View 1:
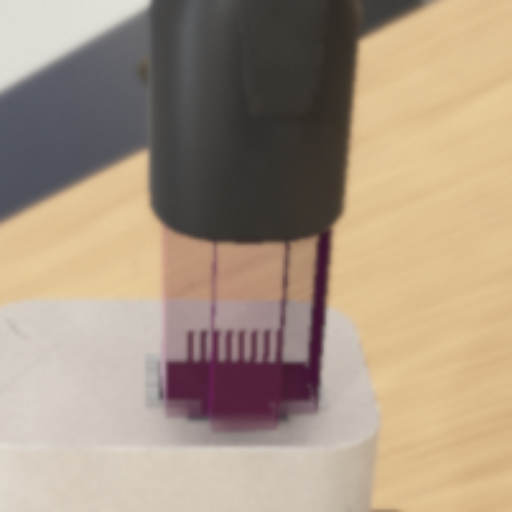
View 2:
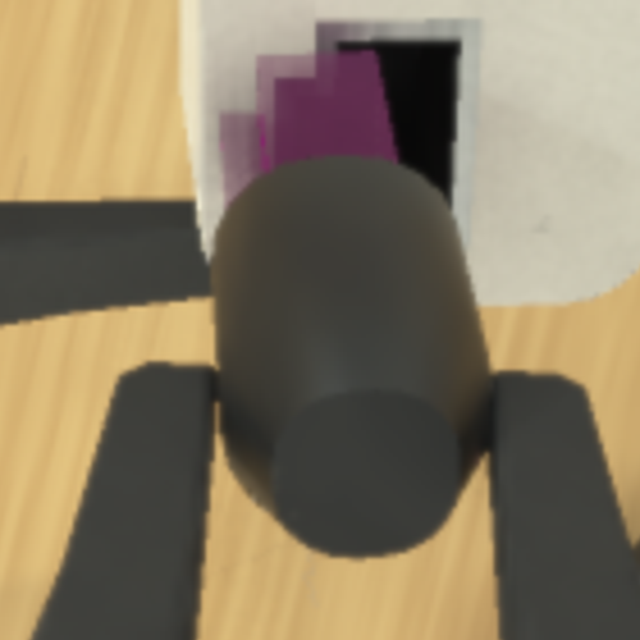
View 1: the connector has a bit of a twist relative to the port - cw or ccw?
ccw

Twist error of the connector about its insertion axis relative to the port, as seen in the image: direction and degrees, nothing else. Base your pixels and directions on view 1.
counterclockwise 3°

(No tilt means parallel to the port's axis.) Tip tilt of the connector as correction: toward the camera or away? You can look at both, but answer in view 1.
As correction, the tip should be tilted 2° toward the camera.

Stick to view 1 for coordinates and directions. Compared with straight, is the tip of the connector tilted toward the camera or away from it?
The tip is tilted 2° away from the camera.

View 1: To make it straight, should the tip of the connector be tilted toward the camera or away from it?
The tip should be tilted 2° toward the camera.

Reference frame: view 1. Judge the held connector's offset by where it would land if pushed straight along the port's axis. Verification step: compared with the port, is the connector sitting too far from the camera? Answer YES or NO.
NO

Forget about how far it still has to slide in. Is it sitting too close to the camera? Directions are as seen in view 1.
Yes

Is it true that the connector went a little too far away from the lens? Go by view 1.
No
